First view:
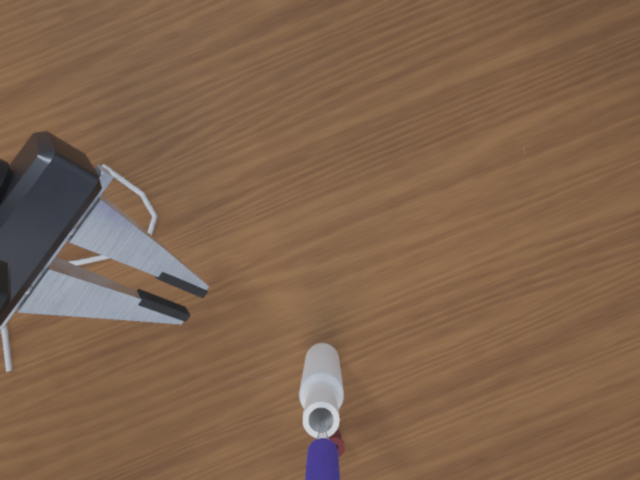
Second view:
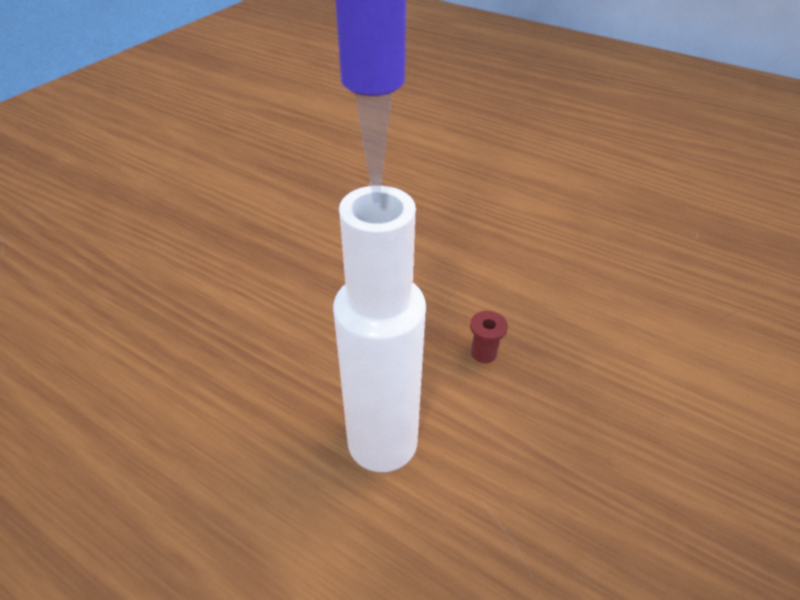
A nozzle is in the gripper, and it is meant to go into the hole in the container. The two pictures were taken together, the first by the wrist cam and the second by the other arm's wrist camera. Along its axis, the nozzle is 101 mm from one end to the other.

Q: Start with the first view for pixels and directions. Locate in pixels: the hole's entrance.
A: [321, 420]
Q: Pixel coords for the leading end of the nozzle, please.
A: [322, 421]
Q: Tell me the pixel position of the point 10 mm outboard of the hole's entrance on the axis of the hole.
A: [320, 428]
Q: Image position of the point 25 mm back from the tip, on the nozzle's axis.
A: [322, 445]
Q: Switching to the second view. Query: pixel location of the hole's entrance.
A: [377, 207]
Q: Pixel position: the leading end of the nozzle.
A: [376, 201]
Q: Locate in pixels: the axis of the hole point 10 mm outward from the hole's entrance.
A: [376, 174]
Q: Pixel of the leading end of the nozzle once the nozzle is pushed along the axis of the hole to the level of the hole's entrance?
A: [376, 205]
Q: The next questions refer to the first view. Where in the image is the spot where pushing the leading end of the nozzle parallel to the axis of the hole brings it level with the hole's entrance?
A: [322, 420]
